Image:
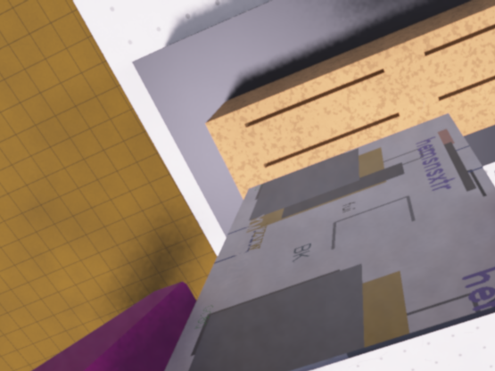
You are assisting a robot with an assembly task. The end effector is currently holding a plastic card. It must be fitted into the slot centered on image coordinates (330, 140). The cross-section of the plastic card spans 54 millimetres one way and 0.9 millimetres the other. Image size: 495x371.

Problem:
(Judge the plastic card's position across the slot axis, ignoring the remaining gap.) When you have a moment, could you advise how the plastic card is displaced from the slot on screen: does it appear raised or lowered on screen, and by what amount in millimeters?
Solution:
Raised, 16.6 mm
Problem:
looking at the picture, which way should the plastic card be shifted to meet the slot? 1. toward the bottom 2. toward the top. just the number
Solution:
1
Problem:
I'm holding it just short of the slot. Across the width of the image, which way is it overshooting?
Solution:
To the right.
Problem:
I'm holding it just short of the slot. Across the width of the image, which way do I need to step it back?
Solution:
To the left.
